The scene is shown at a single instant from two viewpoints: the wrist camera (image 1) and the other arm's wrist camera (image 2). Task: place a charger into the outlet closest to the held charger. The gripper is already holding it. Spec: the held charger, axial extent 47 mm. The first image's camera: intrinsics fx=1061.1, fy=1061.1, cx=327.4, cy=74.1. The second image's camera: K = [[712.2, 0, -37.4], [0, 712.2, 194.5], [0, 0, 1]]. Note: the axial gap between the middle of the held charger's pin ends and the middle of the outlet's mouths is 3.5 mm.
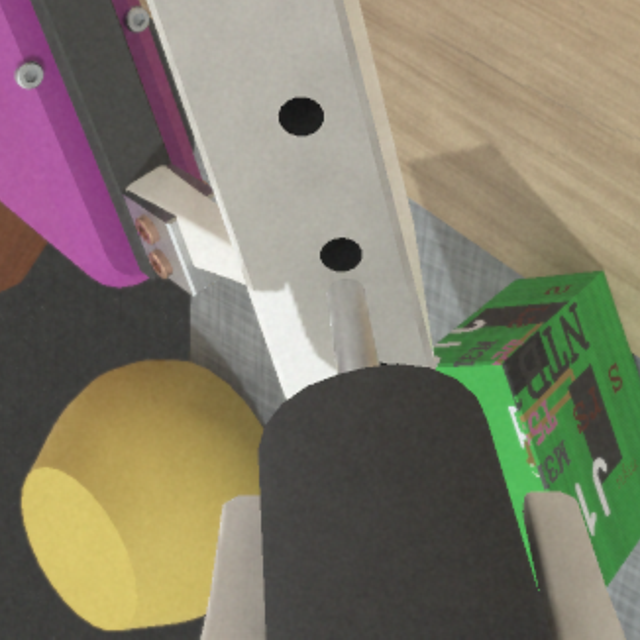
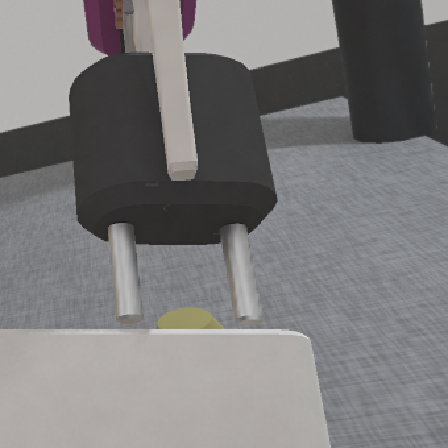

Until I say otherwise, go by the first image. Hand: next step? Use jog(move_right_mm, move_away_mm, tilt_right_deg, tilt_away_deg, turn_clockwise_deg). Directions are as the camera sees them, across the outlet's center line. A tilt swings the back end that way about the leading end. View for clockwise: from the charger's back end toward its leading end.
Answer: jog(-0.2, -2.3, -4, 0, 0)

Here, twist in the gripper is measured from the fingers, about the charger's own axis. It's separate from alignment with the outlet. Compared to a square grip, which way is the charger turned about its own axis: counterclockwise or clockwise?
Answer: counterclockwise

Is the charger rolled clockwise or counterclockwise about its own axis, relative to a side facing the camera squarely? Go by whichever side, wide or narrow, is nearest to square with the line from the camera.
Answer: counterclockwise
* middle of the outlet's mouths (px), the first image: [359, 318]
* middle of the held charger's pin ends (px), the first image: [363, 353]
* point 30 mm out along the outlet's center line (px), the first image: [375, 538]
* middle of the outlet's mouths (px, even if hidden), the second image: [177, 343]
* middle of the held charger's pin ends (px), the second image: [189, 321]
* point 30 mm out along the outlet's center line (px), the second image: [157, 170]
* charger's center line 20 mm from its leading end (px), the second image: [174, 208]
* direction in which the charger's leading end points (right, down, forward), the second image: [-0.01, 0.89, -0.45]
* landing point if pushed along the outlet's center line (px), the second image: [192, 343]
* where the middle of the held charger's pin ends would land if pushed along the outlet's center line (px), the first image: [362, 333]

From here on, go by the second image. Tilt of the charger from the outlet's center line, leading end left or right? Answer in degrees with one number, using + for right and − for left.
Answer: 1
